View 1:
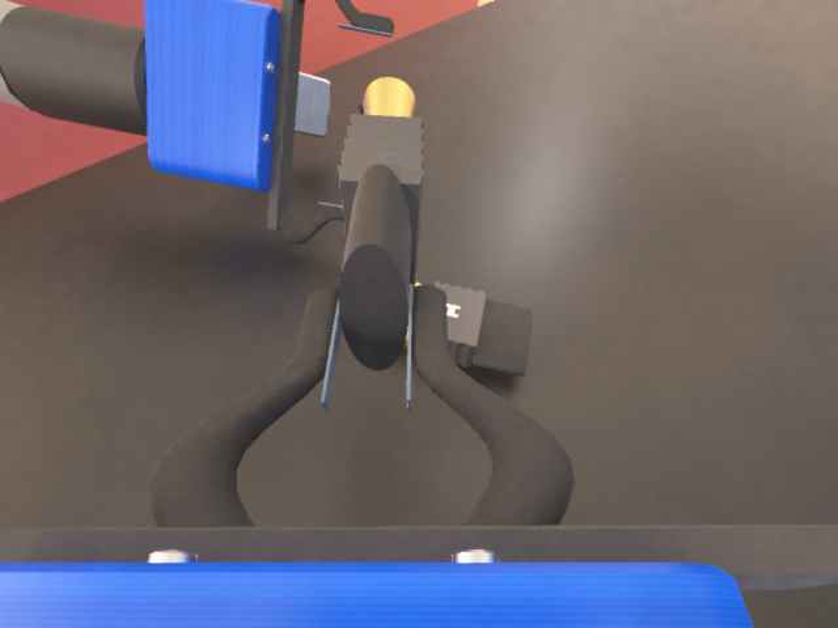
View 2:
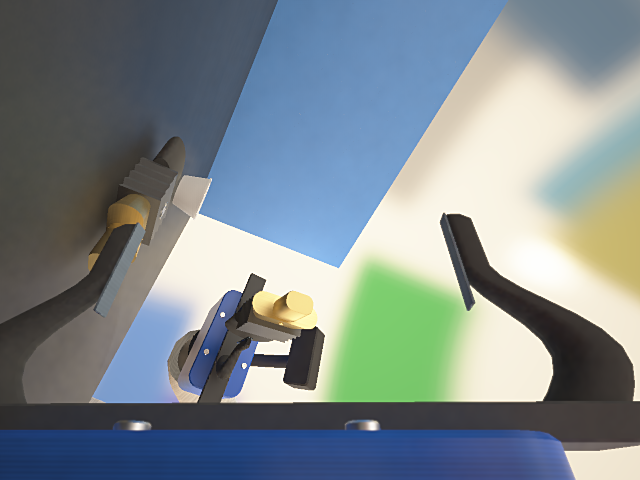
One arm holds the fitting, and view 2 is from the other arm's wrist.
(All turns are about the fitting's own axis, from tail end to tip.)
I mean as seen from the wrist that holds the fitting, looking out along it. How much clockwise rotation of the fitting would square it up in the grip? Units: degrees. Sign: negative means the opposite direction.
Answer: -6
